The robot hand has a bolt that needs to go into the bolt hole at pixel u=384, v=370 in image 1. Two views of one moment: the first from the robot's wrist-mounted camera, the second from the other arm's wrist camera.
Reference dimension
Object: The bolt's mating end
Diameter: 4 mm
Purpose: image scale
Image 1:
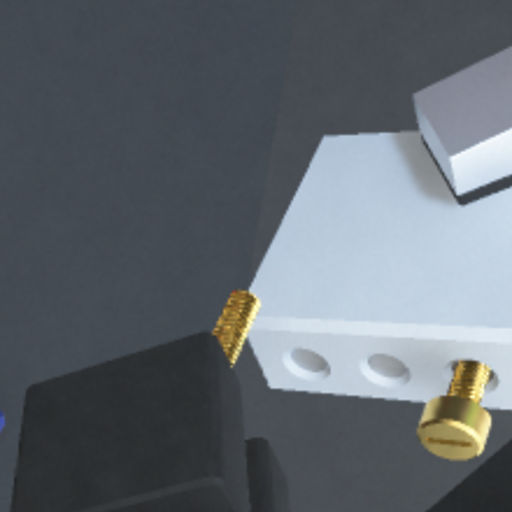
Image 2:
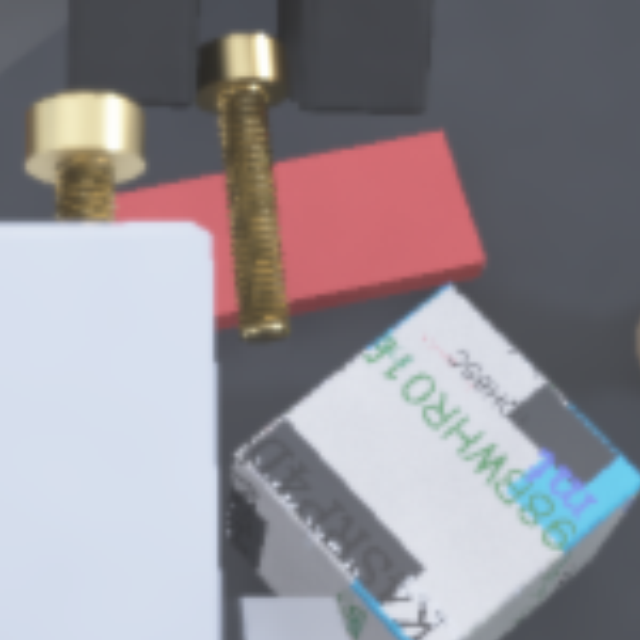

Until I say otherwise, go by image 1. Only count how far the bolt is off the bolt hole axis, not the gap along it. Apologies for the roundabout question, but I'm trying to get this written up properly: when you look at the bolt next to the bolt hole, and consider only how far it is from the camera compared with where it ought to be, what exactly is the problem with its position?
It's too close to the camera
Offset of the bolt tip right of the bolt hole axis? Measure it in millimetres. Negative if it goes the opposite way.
-19.1
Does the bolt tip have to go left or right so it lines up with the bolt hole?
Right
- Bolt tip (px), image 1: (246, 299)
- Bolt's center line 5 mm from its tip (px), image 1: (231, 331)
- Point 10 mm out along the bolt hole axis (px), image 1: (360, 434)
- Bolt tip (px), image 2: (265, 336)
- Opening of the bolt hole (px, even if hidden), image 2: (89, 299)
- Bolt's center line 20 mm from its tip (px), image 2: (241, 90)
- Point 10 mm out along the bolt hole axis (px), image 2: (88, 160)
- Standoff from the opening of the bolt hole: 0.9 mm
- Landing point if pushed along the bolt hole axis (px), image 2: (265, 348)
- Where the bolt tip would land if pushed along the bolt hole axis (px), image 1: (248, 293)
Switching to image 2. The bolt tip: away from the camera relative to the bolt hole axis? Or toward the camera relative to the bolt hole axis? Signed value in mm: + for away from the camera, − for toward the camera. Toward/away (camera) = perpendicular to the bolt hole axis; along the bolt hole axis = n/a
14.9
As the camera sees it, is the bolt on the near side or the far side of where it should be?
the far side
